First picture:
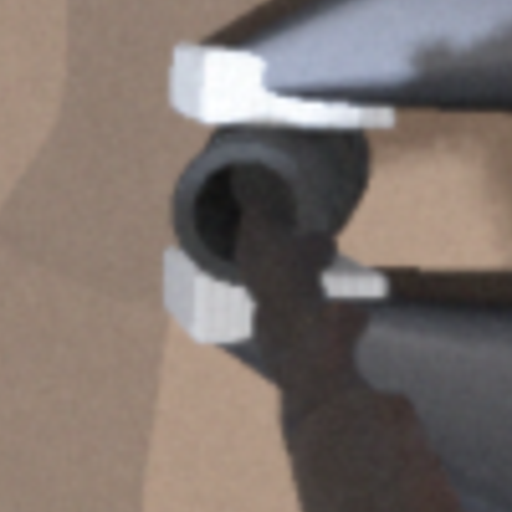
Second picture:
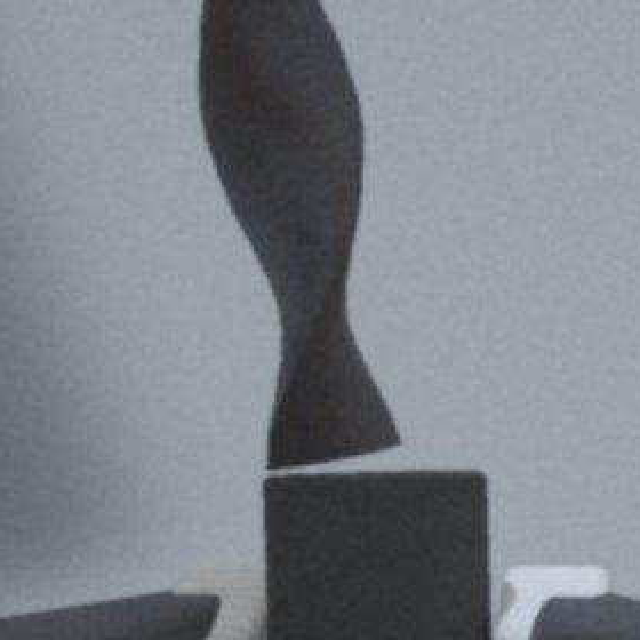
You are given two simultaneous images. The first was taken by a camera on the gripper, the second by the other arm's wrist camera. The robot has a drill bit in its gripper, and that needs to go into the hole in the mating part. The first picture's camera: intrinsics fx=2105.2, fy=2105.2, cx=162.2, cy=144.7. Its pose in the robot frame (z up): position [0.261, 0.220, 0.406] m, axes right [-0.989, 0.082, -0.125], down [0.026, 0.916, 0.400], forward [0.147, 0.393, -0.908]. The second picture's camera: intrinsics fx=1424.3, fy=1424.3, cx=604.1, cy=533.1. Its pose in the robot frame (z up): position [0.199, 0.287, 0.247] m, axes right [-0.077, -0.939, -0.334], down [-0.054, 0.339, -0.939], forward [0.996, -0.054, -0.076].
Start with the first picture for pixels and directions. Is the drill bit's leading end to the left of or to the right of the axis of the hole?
right

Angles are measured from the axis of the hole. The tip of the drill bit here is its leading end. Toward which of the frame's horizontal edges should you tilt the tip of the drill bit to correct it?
Toward the bottom edge

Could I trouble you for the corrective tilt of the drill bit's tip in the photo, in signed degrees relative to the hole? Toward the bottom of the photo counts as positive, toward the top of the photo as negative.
+5°

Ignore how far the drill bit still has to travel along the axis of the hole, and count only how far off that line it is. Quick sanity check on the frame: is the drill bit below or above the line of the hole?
Below

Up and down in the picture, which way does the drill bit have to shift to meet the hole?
Up
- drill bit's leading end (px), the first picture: x=280, y=236
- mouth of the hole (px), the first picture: x=244, y=213
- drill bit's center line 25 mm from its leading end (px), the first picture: x=309, y=318
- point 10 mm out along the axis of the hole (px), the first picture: x=228, y=229
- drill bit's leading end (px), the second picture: x=335, y=455
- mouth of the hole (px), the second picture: x=375, y=472
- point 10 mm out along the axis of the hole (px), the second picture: x=370, y=293
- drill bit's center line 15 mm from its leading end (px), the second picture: x=291, y=171
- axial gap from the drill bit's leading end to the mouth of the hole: 0.9 mm
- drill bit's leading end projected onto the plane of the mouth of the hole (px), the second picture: x=336, y=472
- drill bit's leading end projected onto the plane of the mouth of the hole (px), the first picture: x=281, y=235

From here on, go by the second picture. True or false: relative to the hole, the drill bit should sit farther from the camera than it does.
True
